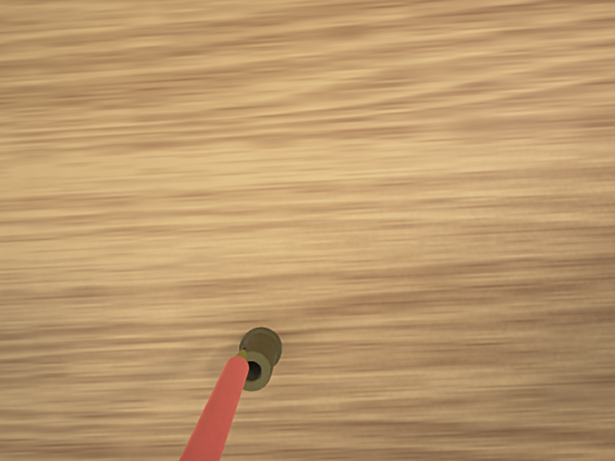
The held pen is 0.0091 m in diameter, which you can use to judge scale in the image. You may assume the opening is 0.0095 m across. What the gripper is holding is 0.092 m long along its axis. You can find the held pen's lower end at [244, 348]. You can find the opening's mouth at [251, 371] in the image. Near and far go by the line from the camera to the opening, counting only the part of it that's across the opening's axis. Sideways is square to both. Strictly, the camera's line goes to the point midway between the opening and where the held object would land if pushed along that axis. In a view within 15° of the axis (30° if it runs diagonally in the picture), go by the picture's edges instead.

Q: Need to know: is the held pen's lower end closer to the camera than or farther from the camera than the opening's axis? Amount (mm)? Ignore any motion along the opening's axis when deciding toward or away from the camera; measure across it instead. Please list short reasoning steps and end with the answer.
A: Leading end at [244, 348], opening at [251, 371]
Gap along the axis ≈ 9.1 mm
Pushed straight in, it lands at [248, 341]
Its miss has a component of 26.2 px closer to the camera
Scale that way ≈ 2.12 px/mm
Offset = 26.2 / 2.12 = 12.4 mm
So: closer, 12.4 mm
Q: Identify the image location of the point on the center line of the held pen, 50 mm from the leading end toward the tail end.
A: [220, 408]
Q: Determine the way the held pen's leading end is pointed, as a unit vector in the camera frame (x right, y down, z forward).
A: [-0.03, -0.04, 1.00]
